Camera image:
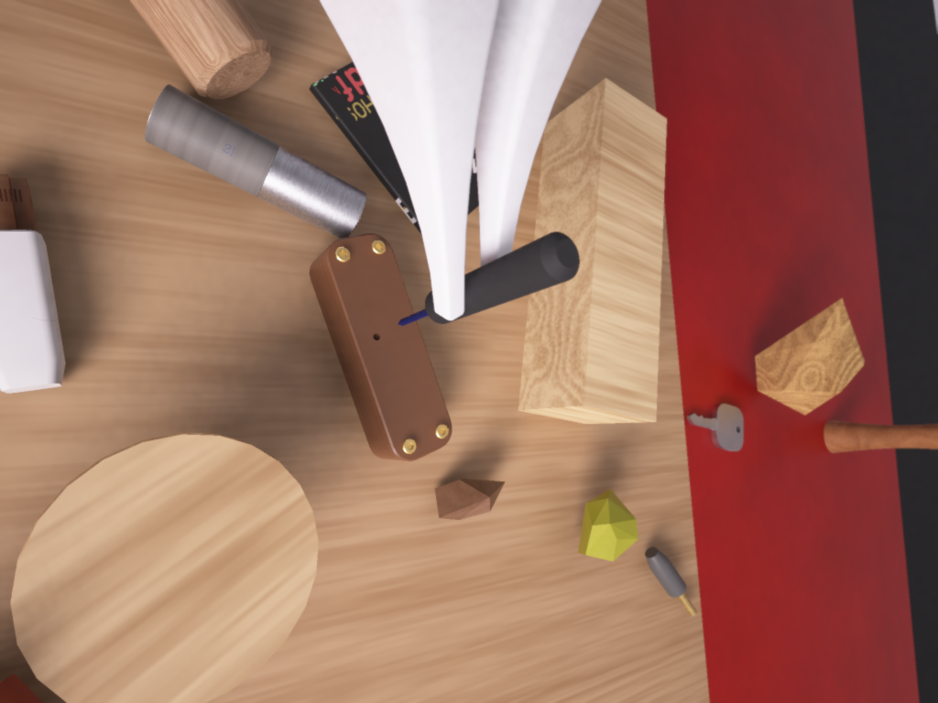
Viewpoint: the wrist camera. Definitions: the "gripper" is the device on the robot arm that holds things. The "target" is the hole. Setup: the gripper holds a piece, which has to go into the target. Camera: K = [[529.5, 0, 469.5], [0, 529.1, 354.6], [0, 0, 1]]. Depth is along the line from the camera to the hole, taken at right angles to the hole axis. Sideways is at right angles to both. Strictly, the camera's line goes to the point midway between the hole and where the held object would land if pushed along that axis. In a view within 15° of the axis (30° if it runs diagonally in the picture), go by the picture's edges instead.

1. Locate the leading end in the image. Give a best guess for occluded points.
(398, 324)

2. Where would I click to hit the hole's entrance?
(376, 336)

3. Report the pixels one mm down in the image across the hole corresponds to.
3.0

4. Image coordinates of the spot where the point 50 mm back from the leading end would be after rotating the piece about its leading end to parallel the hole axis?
(492, 284)

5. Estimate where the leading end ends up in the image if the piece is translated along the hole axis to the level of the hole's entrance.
(376, 333)

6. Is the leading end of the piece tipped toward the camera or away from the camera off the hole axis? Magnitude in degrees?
Away, 2°

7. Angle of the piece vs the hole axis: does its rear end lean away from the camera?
No

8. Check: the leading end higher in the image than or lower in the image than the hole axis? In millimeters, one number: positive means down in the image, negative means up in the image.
-1.1

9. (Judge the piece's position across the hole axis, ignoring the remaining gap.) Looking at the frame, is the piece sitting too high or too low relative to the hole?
Too high
